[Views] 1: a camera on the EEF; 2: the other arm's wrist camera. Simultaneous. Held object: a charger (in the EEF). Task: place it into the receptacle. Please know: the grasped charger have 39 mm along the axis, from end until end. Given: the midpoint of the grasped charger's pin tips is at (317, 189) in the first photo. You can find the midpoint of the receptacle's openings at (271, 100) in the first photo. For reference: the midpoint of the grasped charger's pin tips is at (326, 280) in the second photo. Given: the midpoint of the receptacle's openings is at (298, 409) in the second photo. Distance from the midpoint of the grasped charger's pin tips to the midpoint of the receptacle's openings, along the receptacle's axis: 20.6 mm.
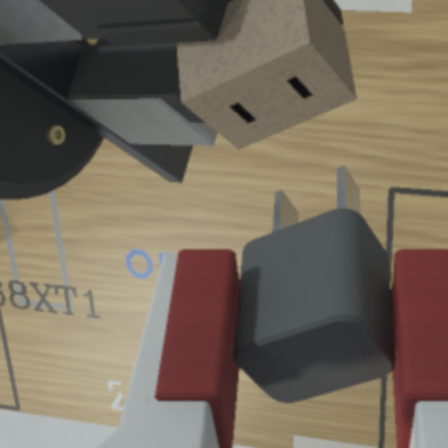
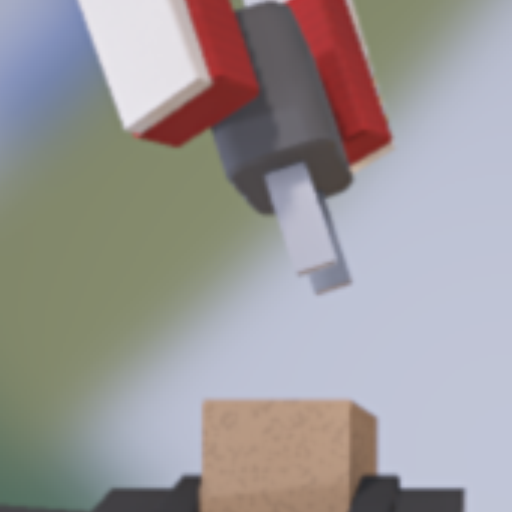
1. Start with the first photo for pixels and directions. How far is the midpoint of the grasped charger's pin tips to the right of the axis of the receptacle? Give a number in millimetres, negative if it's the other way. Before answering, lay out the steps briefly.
Tip at (317, 189), receptacle at (271, 100)
Gap along the axis ≈ 20.6 mm
Pushed straight in, it lands at (303, 96)
Its miss has a component of 32.7 px right
Scale that way ≈ 5.22 px/mm
Offset = 32.7 / 5.22 = 6.3 mm
=> 6.3

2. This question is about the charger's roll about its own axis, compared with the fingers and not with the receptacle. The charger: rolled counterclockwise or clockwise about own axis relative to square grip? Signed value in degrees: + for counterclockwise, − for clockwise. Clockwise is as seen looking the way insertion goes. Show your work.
Across its tip, its midline runs from (283, 202) to (352, 175)
Square in the fingers, that would run from (278, 189) to (356, 189)
So it's rolled about 27° counterclockwise
=> 27

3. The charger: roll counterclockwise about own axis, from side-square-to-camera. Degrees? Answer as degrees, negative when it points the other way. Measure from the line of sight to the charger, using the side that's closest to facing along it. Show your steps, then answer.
Across its tip, its midline runs from (283, 202) to (352, 175)
Square to the camera, that would run from (278, 188) to (356, 189)
So it's rolled about 29° counterclockwise
=> 29

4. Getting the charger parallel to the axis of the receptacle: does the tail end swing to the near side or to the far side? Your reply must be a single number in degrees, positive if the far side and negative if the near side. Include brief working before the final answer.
If it were straight, the charger would be seen about 59° from end-on
It's seen about 42° from end-on
Its tail end leans 59 - 42 = 17° to the near side, so its tip points to the far side
=> 17
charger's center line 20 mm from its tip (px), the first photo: (316, 270)
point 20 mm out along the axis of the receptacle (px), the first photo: (282, 190)
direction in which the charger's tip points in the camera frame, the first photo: [0.00, -0.77, 0.63]
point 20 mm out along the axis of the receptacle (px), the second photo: (300, 275)
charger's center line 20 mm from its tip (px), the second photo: (287, 160)
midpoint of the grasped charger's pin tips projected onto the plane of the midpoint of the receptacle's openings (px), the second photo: (325, 413)

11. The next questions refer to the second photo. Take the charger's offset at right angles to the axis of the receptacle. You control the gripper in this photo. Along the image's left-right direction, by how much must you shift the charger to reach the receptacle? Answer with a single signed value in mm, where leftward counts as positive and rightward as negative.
+3.9 mm

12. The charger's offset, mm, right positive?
3.9 mm
